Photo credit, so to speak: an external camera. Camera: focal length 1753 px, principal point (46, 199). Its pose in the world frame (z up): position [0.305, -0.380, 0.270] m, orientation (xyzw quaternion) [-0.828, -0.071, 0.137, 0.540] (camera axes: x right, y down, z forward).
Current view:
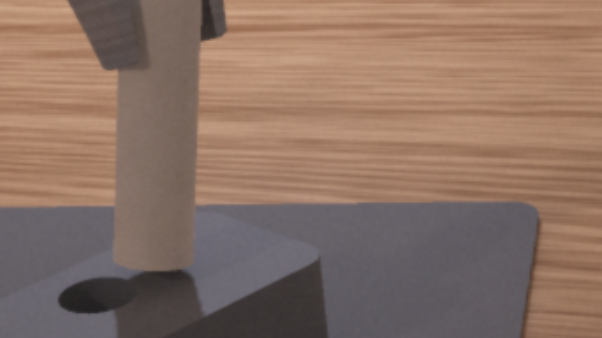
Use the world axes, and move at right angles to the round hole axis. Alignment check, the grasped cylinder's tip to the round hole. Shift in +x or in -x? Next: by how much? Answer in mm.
16.0 mm -x

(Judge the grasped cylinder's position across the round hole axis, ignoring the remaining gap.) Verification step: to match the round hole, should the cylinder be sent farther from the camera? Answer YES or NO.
NO

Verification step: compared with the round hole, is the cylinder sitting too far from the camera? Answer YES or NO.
YES

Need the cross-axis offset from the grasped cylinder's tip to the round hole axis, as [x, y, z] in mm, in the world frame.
[-16.0, -10.5, 0.0]

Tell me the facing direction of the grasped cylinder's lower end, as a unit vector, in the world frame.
[-0.11, -0.20, -0.97]

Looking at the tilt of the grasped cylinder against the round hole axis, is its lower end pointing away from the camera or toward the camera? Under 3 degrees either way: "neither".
toward

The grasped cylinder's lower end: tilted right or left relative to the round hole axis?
left
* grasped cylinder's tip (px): (153, 260)
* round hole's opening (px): (97, 295)
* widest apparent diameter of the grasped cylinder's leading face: 80 px
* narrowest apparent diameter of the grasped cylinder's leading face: 21 px
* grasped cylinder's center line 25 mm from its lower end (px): (155, 180)
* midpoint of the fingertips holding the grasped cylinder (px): (165, 53)
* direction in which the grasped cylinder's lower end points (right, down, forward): [-0.01, 0.97, 0.23]
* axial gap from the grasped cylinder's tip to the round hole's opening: 6.3 mm
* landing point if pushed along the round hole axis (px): (155, 278)
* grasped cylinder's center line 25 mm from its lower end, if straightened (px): (142, 185)
